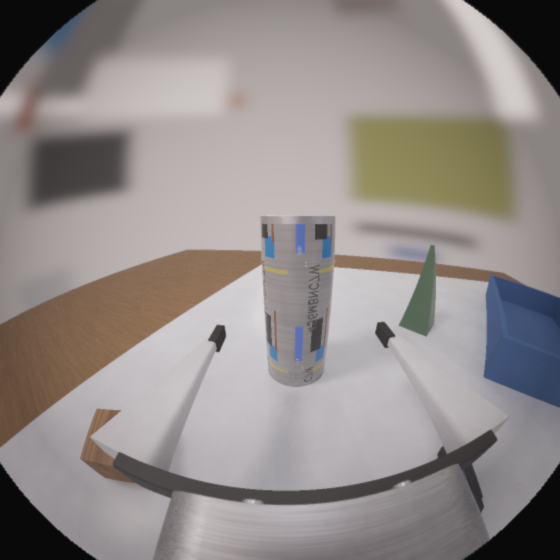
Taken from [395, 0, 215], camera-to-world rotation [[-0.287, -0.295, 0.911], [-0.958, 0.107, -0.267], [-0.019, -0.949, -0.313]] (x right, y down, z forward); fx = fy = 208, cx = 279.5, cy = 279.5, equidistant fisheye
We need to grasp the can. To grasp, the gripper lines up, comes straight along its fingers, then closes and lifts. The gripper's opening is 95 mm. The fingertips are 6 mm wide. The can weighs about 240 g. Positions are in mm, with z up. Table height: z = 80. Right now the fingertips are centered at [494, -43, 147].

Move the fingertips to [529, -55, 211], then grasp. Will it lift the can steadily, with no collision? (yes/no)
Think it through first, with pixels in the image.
Open fingertips: [232, 221] and [365, 221]
Their height above the table: 131 mm
Way in: clear.
The fingers overlap it by 22 mm from their tips.
Width at the pads: 51 mm
Once gripped, the pads press on it about 10° from head-on.
Weight: about 240 g
Center of mass: [297, 302]
The pads can hold that.
Answer: yes

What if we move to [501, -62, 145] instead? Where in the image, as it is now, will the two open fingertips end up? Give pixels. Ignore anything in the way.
[255, 323] and [388, 319]

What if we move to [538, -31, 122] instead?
[214, 331] and [326, 331]
